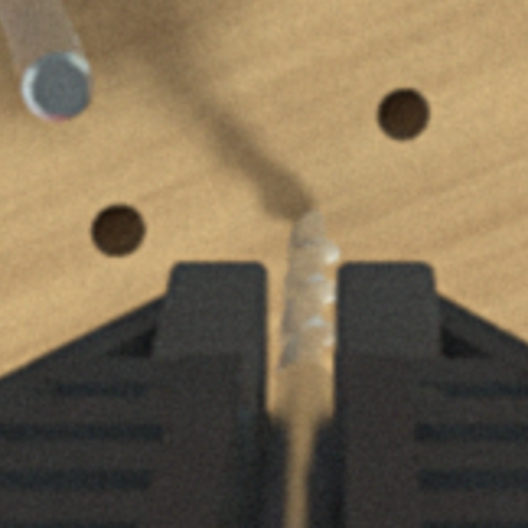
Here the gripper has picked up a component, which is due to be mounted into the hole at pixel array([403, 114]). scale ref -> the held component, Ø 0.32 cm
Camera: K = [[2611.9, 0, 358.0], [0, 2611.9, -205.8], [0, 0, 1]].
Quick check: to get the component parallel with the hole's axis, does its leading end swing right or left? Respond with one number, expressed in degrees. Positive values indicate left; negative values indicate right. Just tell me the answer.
11
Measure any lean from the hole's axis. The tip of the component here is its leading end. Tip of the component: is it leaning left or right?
Right.
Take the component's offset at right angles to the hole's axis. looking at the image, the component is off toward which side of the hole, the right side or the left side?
the left side
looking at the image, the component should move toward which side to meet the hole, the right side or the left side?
the right side
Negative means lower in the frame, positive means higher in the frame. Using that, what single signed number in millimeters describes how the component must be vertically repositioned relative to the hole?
+7 mm
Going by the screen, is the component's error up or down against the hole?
The error is down on the screen.
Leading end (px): (314,234)
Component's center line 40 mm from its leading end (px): (300,463)
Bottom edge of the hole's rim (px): (403,141)
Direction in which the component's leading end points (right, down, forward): [0.00, -0.10, 0.99]
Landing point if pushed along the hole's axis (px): (313,233)
